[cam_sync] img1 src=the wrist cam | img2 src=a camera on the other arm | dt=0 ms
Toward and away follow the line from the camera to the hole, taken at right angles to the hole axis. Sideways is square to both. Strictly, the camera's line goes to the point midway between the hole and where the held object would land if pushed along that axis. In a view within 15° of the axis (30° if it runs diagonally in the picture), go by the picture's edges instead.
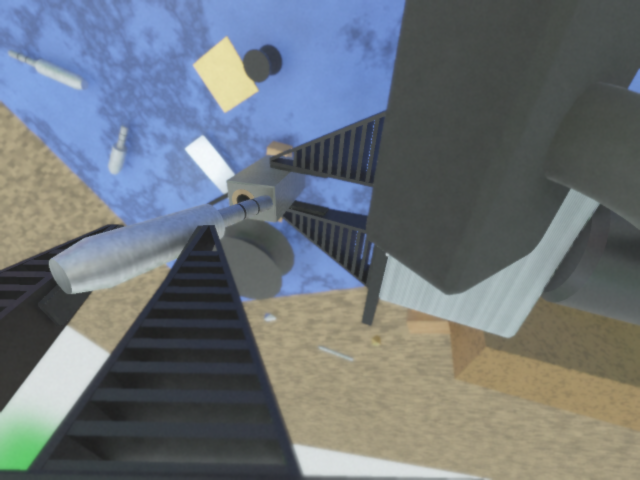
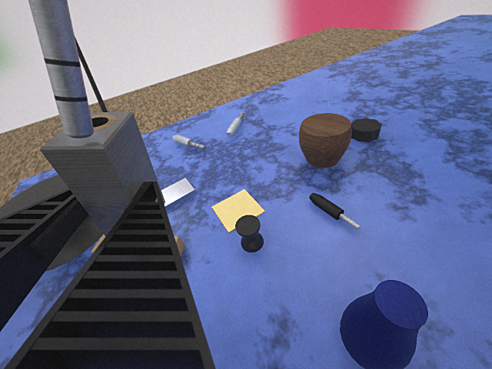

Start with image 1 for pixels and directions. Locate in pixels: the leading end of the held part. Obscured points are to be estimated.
(267, 201)
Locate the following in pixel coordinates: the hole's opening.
(244, 201)
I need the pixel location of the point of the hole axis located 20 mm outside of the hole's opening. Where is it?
(219, 222)
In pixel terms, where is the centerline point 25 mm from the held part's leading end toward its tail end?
(222, 218)
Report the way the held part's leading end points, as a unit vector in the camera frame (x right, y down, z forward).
[0.47, -0.34, 0.81]
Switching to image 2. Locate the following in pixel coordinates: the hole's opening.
(96, 122)
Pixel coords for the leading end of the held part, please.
(80, 135)
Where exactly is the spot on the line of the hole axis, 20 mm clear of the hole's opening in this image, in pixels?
(58, 47)
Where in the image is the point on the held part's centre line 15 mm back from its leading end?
(65, 72)
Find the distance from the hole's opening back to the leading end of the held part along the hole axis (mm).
2.1
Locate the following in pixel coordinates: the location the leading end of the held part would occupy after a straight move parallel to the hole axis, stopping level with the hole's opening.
(84, 142)
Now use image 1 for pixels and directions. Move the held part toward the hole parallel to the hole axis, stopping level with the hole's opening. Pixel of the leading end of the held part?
(269, 199)
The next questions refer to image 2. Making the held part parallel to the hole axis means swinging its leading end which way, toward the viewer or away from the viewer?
away
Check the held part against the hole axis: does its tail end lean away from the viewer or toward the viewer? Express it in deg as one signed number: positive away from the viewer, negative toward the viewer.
8
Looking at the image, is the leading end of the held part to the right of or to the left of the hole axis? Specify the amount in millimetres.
5.1 mm left
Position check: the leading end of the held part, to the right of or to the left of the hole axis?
left
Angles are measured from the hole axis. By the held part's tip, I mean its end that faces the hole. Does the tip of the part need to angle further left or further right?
Further right
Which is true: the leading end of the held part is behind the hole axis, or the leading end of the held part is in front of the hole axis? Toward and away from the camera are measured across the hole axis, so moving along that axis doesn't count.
in front
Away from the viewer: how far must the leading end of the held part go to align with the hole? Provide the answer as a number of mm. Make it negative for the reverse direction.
11.2
